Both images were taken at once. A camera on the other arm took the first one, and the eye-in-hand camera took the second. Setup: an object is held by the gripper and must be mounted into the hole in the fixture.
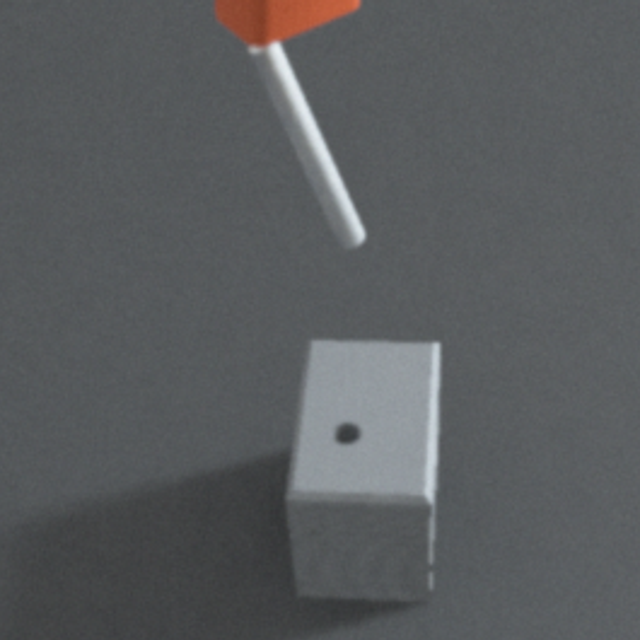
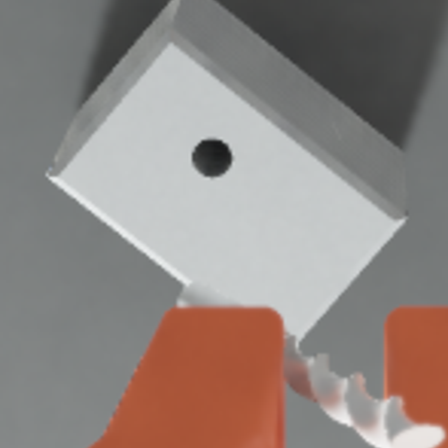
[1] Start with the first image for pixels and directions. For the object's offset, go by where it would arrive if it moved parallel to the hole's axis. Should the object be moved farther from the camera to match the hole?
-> No
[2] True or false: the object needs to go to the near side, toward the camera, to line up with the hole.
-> True
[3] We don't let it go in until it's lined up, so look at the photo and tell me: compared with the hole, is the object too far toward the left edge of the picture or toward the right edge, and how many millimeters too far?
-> Toward the right edge, 2 mm
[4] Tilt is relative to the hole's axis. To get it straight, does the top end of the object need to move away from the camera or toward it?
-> Toward
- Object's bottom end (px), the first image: [353, 241]
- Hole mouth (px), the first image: [346, 433]
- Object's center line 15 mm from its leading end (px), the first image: [300, 127]
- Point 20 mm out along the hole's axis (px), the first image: [340, 320]
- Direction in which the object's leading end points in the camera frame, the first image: [0.39, 0.63, 0.68]
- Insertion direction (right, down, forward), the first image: [0.06, 0.58, 0.81]
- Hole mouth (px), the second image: [212, 158]
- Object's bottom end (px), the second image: [196, 300]
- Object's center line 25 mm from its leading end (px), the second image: [275, 350]
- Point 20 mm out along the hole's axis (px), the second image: [195, 227]
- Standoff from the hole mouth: 30 mm
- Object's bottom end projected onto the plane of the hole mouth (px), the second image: [220, 187]
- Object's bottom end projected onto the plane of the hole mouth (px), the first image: [361, 420]
